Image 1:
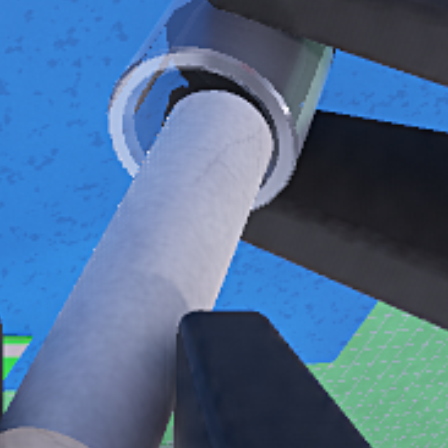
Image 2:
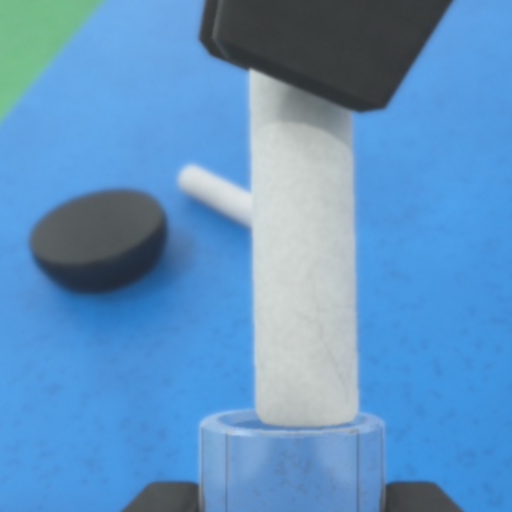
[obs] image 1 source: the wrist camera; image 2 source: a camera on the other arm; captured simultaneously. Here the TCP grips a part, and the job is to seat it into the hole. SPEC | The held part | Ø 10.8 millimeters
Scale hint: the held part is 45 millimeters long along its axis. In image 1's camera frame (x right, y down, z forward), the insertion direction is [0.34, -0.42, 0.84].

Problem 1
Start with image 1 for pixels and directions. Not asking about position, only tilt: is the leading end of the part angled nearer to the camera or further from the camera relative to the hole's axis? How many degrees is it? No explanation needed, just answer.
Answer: nearer, 1°
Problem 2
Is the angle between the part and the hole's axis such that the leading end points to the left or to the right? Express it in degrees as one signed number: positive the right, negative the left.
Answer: 0
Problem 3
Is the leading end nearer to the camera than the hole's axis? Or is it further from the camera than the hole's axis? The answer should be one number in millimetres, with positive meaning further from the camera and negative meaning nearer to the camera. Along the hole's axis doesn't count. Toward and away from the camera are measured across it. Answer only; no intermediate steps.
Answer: -1.8
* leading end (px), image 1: (221, 132)
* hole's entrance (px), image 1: (198, 136)
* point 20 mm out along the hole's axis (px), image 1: (137, 255)
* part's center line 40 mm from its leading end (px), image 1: (81, 433)
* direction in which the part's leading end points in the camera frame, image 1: [0.34, -0.44, 0.83]
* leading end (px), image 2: (307, 419)
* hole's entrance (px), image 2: (292, 418)
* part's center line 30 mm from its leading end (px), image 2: (301, 133)
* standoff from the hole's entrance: 0.2 mm
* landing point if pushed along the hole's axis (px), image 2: (307, 421)
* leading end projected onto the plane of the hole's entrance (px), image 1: (221, 131)
